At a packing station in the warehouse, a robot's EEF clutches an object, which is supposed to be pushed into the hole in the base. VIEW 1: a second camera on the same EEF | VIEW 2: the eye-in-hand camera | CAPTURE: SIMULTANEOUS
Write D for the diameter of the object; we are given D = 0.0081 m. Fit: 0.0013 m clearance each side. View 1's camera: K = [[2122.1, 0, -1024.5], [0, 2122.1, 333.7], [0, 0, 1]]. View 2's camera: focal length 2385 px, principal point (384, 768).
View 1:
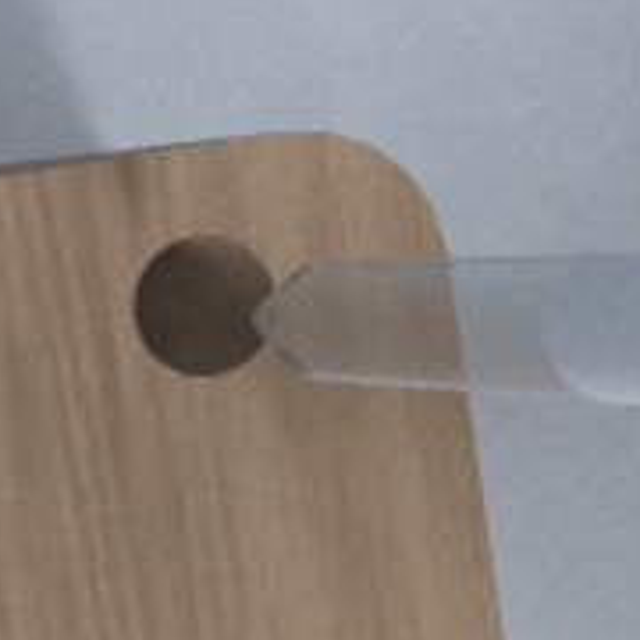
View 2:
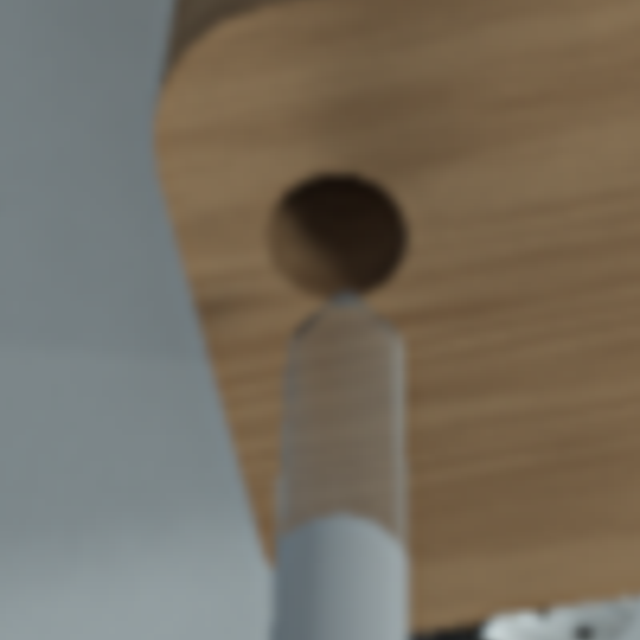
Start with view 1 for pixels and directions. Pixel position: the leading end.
(265, 318)
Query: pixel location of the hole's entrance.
(204, 305)
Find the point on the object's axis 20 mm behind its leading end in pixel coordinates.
(464, 323)
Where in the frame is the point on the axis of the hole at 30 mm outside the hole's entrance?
(492, 311)
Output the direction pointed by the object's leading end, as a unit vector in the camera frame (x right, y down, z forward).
[0.01, -0.02, 1.00]
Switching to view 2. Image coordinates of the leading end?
(346, 304)
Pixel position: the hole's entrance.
(337, 237)
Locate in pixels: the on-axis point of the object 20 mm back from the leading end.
(342, 460)
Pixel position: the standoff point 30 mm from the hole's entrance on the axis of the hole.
(330, 460)
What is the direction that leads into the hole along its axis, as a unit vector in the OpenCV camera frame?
[0.00, -0.65, 0.76]
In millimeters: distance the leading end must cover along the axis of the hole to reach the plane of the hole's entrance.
9 mm
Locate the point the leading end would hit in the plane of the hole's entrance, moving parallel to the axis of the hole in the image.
(347, 245)
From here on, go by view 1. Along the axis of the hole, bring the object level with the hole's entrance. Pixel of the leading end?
(194, 316)
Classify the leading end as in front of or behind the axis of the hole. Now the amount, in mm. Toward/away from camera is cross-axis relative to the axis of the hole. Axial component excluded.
In front, 1 mm
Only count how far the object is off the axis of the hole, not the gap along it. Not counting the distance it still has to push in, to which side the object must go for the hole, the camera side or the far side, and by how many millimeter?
To the far side, 1 mm.
